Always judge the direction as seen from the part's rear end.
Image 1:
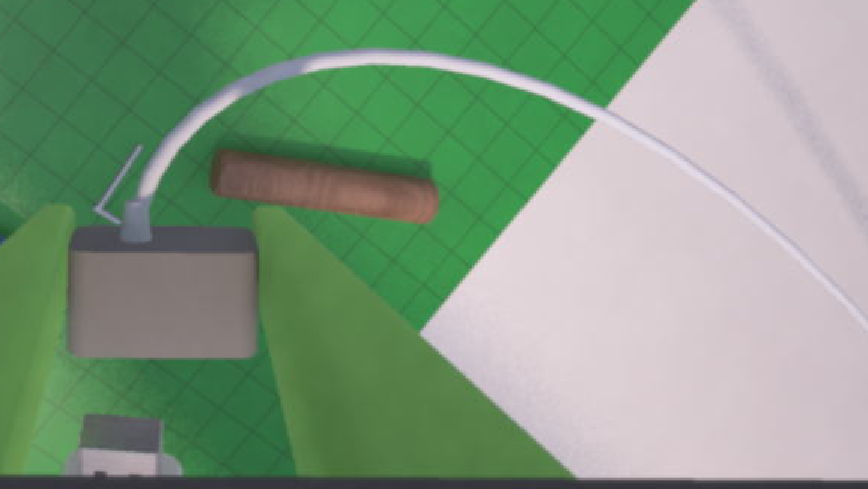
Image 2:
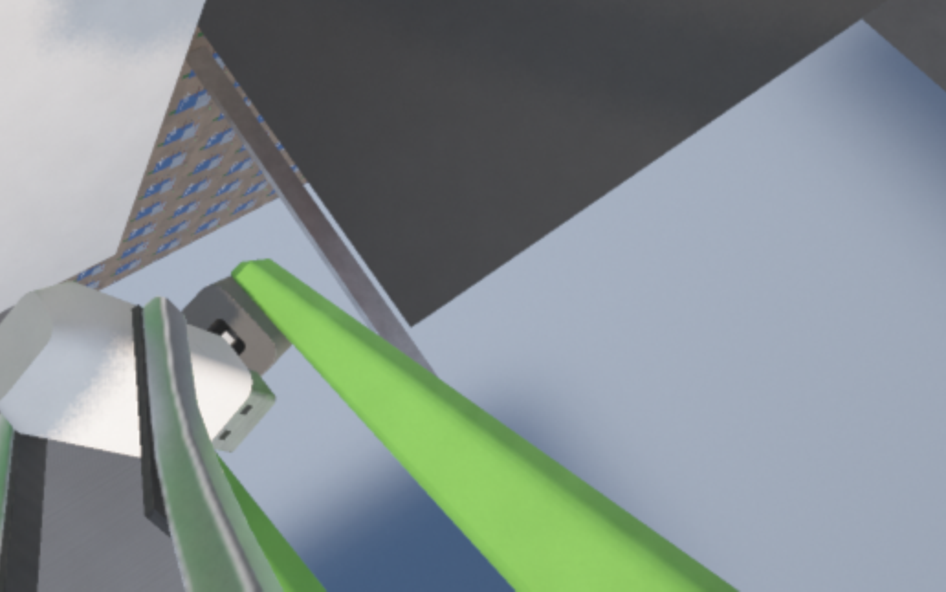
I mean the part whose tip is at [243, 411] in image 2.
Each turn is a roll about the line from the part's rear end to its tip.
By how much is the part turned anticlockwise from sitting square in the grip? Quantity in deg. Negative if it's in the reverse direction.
+13

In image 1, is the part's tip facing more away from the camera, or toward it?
toward
